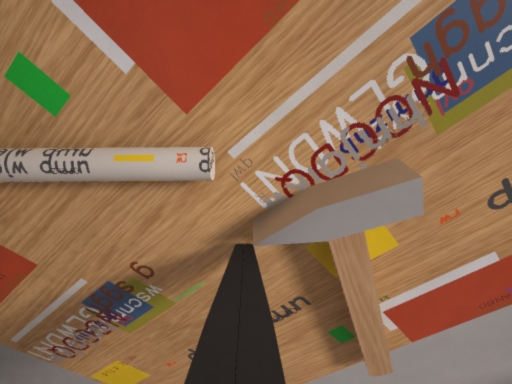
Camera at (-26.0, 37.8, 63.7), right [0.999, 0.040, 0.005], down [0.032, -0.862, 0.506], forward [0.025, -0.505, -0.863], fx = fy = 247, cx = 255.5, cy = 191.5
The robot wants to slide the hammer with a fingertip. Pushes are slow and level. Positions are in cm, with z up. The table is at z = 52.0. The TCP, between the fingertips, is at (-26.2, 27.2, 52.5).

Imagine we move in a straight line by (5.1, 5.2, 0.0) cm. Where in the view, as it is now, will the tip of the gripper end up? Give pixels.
(345, 175)

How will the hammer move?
It slides, and turns clockwise by about 45° (seen from above).
